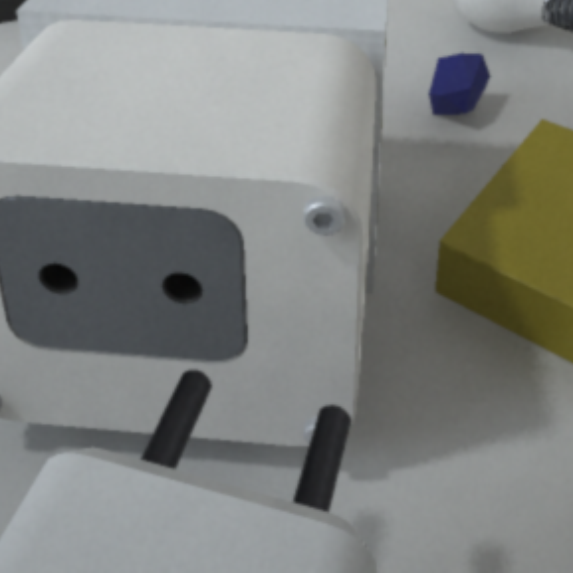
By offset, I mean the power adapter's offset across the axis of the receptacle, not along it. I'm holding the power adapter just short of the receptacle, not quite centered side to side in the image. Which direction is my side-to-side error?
Rightward.
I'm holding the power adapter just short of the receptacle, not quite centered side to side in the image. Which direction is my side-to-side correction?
Leftward.
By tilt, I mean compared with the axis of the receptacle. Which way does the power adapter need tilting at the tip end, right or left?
Left
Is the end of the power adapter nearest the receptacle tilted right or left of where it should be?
right
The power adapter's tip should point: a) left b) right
a
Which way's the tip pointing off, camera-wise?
Toward the camera.
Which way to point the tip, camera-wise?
Away from the camera.
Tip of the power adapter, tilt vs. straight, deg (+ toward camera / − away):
3°
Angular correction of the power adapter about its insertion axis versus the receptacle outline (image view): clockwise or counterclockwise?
counterclockwise
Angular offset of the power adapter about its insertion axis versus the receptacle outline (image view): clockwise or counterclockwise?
clockwise
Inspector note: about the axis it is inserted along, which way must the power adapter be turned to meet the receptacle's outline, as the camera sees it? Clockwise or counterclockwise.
counterclockwise
